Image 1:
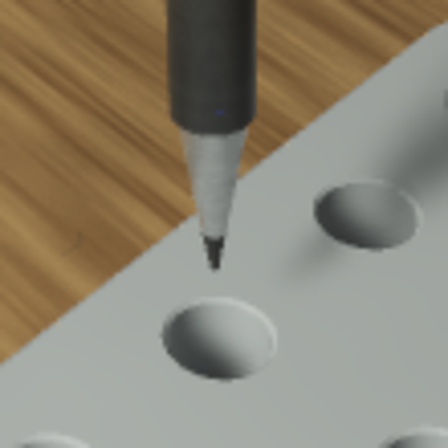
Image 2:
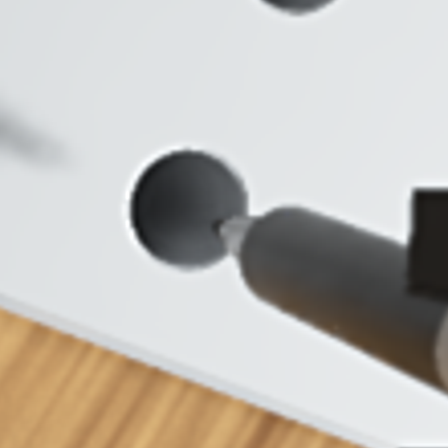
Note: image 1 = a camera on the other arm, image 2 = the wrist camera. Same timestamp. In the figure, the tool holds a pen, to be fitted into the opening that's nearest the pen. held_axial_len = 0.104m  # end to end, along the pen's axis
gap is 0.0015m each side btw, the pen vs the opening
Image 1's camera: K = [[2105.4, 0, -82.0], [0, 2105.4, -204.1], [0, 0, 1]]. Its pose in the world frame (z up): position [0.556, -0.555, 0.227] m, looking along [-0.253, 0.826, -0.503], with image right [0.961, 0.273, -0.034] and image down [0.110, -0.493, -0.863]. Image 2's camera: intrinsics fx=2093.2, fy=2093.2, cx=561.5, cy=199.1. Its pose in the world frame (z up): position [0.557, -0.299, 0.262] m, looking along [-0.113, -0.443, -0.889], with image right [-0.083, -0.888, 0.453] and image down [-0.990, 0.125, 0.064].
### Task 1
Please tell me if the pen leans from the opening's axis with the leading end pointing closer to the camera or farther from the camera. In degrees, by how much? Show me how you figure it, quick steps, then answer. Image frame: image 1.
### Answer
If it were straight, the pen would be seen about 47° from end-on
It's seen about 49° from end-on
Its rear end leans 49 - 47 = 2° farther from the camera, so its leading end points closer to the camera
Answer: closer, 2 deg

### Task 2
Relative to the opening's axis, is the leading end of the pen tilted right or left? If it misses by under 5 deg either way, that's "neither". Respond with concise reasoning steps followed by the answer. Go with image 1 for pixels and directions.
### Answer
Leading end at (214, 267)
30 mm back along its center line: (211, 64)
If it were straight, that would be at (224, 69)
The difference has a component of 12.8 px left
At about 8.91 px/mm, that's 12.8 / 8.91 = 1.4 mm
Its rear end leans asin(1.4 / 30) = 3° that way, so its leading end points right
Answer: neither
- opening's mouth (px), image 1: (219, 337)
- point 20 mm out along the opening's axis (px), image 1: (226, 213)
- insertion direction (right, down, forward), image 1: [0.03, 0.86, 0.50]
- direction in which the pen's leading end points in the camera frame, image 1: [0.08, 0.88, 0.47]
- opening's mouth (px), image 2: (187, 208)
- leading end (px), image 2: (216, 225)
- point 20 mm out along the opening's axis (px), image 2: (245, 221)
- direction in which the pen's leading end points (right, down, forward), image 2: [-0.44, -0.12, 0.89]
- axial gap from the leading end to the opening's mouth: 10.9 mm
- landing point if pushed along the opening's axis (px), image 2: (186, 218)
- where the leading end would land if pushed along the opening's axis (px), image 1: (211, 334)

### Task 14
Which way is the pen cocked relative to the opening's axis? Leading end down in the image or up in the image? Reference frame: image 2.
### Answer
up
